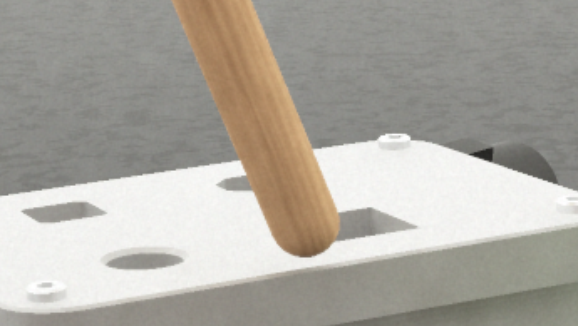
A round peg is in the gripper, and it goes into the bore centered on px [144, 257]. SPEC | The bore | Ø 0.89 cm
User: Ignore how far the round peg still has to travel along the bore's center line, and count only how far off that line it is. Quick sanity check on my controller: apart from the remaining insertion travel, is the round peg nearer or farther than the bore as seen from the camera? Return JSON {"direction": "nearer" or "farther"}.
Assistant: {"direction": "nearer"}
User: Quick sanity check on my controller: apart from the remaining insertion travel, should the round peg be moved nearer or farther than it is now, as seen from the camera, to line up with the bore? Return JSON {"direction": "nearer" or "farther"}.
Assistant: {"direction": "farther"}
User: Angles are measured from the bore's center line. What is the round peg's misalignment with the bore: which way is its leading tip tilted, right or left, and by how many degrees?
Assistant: Right, 19 degrees
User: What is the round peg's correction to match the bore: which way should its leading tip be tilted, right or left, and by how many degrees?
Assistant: Left, 19 degrees
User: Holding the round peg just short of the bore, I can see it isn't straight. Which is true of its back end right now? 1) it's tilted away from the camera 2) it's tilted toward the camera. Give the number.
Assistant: 2
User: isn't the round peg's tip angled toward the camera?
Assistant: no
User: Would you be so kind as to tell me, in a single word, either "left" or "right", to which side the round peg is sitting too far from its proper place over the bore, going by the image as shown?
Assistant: right
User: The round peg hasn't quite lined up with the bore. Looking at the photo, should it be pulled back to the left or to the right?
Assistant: It should be pulled back to the left.
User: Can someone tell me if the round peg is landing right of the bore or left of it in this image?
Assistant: It's landing right of it.
